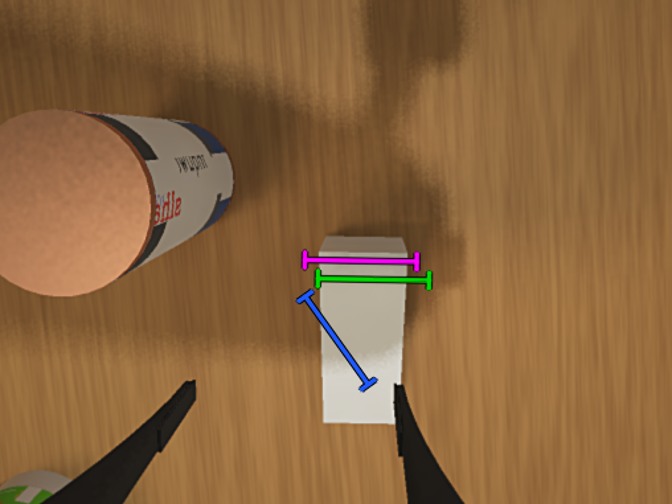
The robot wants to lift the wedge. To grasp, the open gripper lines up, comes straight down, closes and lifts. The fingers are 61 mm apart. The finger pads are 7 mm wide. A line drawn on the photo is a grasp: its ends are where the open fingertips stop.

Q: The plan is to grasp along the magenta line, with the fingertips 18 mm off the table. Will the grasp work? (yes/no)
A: yes
